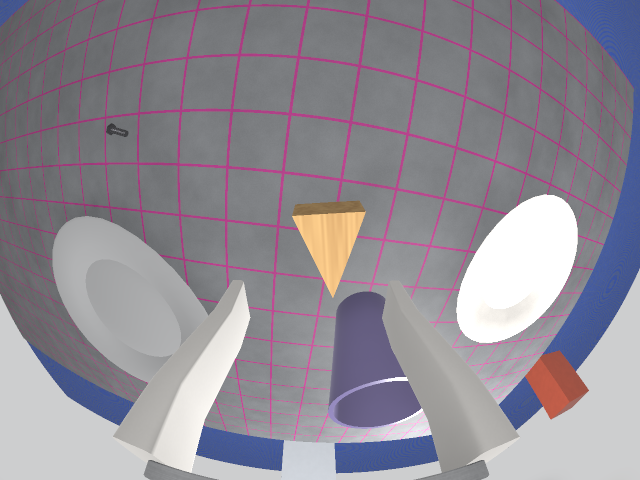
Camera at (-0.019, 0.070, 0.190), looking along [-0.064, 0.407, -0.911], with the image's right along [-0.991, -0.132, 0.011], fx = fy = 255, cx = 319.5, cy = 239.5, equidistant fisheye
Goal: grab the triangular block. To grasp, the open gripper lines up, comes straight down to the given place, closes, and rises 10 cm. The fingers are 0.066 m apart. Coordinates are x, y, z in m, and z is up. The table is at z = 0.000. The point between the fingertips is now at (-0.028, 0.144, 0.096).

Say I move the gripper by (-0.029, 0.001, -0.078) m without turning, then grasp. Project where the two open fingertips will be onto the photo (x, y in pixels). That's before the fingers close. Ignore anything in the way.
(310, 240) and (396, 241)

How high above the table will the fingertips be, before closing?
0.018 m

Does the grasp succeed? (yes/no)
no

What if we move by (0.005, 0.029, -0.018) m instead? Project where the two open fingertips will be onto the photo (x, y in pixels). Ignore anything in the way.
(247, 318) and (357, 320)

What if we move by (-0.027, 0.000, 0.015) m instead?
(302, 329) and (445, 322)
